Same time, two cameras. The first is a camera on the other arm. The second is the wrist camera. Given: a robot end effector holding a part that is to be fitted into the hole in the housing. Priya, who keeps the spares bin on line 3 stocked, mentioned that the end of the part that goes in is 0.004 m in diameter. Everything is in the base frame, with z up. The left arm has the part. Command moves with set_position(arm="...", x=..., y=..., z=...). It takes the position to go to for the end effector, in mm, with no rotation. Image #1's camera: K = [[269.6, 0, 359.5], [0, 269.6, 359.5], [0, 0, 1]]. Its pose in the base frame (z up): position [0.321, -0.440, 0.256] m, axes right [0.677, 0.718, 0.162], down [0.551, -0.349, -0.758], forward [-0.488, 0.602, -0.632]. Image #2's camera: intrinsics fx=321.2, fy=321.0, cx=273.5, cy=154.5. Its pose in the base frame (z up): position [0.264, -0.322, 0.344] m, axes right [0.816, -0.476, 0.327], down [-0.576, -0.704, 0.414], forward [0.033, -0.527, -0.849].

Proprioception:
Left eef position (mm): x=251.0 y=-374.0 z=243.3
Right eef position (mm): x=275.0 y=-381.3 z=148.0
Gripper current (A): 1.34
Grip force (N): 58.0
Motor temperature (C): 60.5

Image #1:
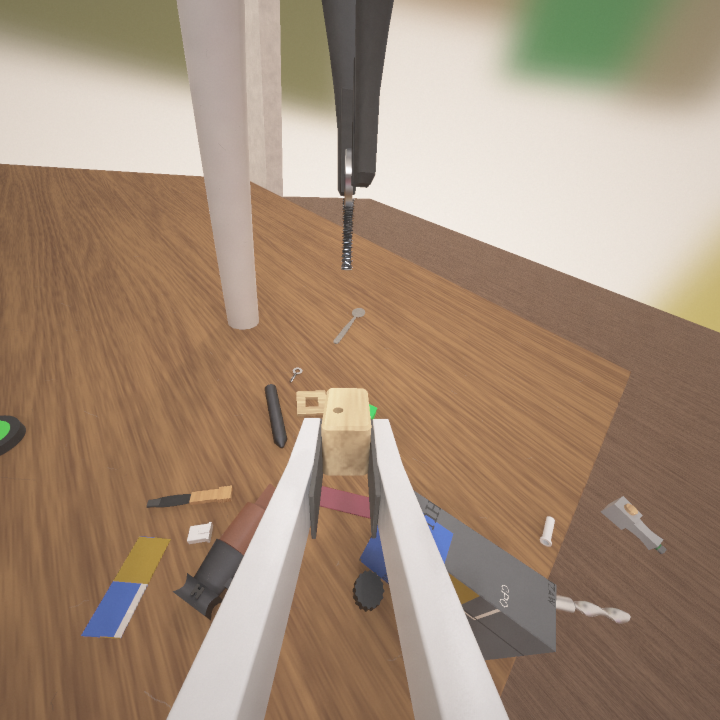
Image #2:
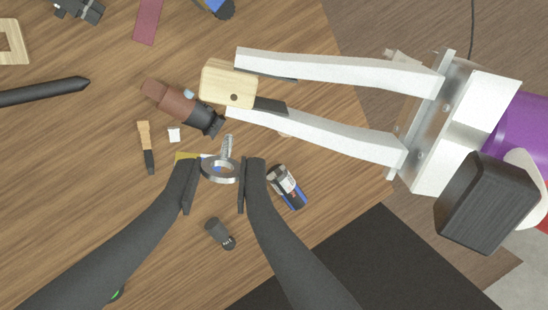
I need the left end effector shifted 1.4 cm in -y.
set_position(arm="left", x=251.0, y=-388.0, z=243.3)
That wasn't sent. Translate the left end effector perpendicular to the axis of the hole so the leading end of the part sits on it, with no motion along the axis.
set_position(arm="left", x=248.3, y=-374.9, z=242.6)
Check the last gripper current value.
1.34 A
